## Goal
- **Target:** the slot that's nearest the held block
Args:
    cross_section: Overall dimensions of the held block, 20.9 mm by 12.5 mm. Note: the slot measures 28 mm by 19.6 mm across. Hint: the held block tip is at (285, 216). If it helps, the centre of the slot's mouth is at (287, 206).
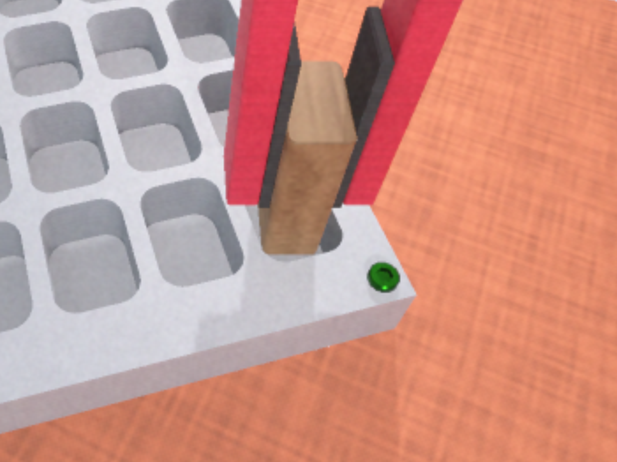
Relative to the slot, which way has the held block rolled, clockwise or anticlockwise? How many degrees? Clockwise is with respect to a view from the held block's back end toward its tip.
Clockwise, 15°
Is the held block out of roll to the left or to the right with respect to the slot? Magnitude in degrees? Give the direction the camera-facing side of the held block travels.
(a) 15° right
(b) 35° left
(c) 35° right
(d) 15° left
d
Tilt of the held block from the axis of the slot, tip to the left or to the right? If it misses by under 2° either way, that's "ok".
ok
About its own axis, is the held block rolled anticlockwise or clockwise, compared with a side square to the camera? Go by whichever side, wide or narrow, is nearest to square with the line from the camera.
Anticlockwise
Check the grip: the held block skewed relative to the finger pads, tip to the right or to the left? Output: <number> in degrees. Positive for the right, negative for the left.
0
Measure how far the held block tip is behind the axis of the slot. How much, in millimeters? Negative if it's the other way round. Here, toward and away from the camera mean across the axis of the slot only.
-3.7
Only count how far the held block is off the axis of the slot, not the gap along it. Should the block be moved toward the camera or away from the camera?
away from the camera
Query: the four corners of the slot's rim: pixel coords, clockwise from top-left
(230, 169), (304, 153), (350, 246), (269, 266)
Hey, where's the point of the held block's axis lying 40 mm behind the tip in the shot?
(315, 100)
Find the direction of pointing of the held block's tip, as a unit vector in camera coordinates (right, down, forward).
[0.00, 0.59, 0.81]
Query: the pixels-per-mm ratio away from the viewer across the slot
3.5
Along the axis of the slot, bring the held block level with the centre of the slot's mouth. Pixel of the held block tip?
(284, 219)
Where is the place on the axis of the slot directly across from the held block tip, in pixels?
(288, 204)
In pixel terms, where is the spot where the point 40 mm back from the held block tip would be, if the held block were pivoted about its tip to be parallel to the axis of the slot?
(315, 100)
